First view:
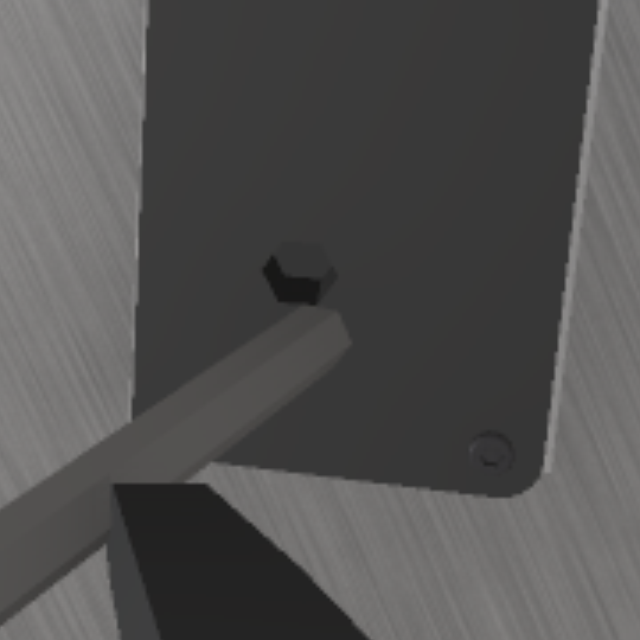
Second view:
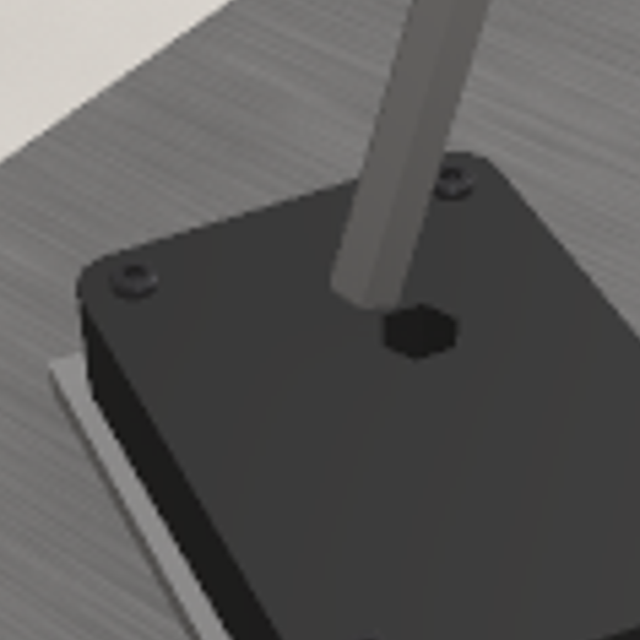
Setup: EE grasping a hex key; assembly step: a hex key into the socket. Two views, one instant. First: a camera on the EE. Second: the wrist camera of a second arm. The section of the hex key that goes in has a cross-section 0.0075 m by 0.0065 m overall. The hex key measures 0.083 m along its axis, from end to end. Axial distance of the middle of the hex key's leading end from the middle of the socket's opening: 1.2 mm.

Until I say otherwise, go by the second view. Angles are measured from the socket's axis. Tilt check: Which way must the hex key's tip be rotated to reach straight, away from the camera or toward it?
The tip must be rotated 6° away from the camera.
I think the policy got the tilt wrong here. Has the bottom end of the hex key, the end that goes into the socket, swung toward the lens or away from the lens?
toward
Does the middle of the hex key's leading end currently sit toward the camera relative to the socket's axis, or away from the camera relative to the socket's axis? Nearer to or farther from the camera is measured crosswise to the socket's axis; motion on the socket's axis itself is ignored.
away
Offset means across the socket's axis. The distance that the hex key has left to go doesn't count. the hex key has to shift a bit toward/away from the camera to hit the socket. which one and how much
toward, 4.9 mm
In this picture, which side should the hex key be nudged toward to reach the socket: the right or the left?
It should be nudged toward the right.
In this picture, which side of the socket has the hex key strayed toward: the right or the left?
It has strayed toward the left.
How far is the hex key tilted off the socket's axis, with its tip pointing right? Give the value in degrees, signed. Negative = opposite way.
-18
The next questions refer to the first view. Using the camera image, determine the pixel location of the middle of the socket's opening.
(299, 273)
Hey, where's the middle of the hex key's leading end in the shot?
(320, 334)
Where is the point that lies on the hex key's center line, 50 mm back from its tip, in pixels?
(96, 496)
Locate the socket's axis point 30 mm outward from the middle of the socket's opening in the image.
(276, 378)
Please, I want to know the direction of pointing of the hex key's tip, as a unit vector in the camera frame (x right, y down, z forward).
[0.57, -0.21, 0.79]
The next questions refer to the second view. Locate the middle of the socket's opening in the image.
(418, 331)
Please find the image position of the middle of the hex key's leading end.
(363, 290)
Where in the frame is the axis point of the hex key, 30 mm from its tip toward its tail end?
(444, 22)
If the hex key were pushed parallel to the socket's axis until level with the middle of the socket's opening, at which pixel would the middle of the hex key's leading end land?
(363, 300)
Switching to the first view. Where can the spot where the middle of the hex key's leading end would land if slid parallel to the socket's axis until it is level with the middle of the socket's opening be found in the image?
(321, 330)
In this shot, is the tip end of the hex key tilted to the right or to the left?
It's tilted to the right.
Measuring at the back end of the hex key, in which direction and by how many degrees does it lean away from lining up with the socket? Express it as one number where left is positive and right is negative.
+19°
